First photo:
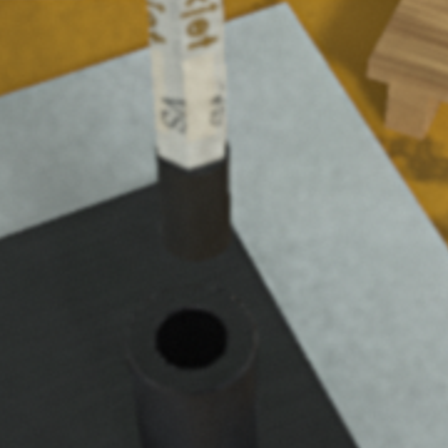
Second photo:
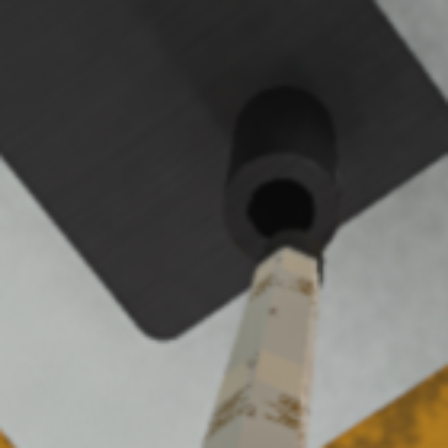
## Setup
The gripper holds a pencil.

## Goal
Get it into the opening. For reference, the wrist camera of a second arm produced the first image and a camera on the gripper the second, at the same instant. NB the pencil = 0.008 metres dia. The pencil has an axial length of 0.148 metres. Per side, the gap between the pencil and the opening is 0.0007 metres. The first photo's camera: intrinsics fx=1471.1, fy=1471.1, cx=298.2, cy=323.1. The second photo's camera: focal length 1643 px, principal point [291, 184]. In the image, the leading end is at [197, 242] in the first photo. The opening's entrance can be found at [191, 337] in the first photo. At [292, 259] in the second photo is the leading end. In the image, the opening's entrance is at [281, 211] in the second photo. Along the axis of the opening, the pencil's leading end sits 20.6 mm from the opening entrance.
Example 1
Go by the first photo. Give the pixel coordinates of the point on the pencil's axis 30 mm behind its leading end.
[186, 26]
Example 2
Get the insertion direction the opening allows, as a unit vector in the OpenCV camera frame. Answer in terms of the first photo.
[-0.02, 0.55, 0.84]
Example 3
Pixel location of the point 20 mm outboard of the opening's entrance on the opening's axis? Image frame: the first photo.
[183, 243]
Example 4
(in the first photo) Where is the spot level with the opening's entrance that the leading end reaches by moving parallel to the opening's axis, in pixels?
[203, 340]
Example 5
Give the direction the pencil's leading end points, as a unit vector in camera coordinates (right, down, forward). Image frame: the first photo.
[-0.02, 0.67, 0.74]
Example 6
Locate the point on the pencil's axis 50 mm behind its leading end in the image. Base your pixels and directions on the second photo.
[276, 343]
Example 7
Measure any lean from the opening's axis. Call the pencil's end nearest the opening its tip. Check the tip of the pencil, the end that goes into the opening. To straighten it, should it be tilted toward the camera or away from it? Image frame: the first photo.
Away from it
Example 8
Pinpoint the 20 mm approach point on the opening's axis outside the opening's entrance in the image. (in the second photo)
[280, 256]
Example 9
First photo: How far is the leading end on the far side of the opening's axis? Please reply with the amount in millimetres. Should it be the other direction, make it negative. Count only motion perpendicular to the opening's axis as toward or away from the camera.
-0.6
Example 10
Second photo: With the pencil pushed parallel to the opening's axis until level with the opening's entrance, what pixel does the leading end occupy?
[293, 212]
